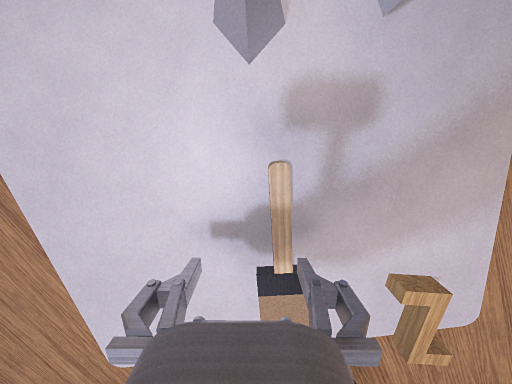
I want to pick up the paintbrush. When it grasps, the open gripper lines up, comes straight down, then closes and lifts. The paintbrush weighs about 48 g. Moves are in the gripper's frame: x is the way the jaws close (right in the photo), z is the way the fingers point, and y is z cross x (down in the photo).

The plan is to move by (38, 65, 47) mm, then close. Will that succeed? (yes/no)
yes

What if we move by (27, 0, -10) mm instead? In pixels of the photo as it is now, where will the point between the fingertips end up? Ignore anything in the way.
(288, 274)

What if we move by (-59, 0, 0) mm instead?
(168, 264)
